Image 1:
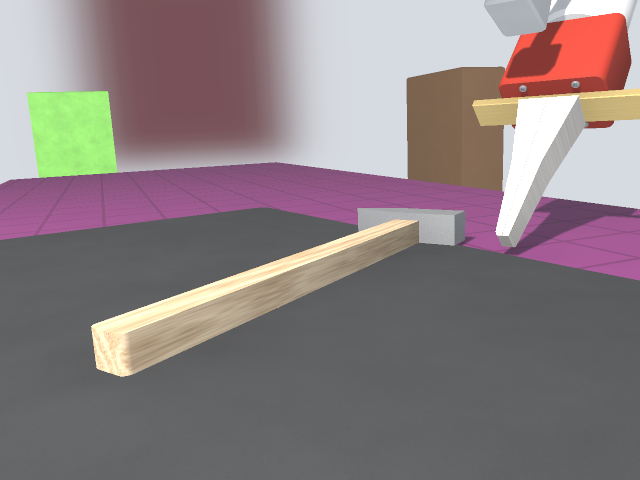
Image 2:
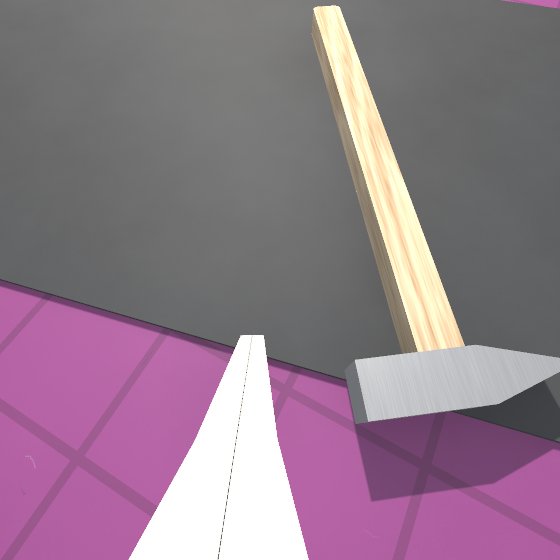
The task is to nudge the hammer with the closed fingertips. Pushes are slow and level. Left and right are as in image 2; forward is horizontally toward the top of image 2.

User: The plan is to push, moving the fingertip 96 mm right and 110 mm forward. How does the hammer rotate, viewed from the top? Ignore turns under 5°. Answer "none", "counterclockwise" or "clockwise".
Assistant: clockwise

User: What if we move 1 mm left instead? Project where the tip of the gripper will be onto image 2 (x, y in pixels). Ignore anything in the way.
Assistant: [250, 349]
